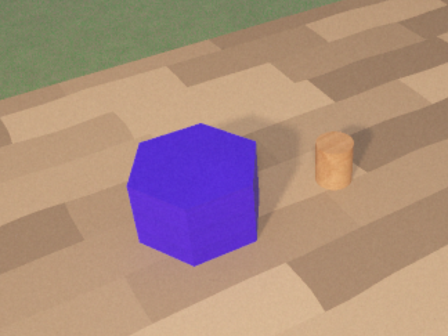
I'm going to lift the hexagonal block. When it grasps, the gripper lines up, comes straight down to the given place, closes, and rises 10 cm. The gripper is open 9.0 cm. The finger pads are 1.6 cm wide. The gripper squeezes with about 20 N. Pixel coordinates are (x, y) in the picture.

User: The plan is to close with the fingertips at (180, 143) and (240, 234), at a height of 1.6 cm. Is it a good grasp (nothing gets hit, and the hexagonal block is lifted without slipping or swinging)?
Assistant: Yes.
